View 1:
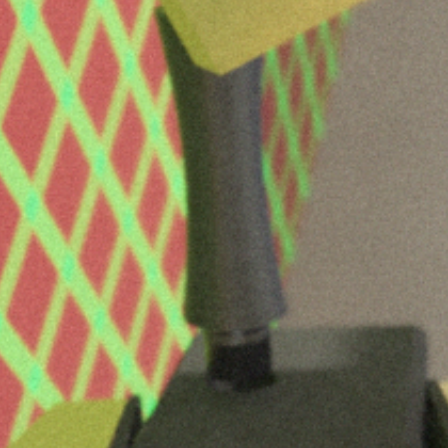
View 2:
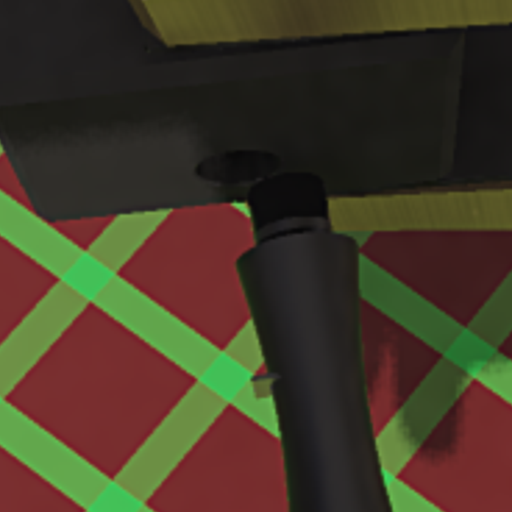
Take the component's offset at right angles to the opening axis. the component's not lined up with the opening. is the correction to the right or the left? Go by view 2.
to the left
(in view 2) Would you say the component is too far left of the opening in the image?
No
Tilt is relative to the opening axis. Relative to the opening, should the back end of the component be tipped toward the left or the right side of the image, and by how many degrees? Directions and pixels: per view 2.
Toward the left side, 4 degrees
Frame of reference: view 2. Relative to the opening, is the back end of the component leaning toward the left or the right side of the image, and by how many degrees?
Toward the right side, 4 degrees
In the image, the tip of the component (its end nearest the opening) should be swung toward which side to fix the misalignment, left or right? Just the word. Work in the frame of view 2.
right
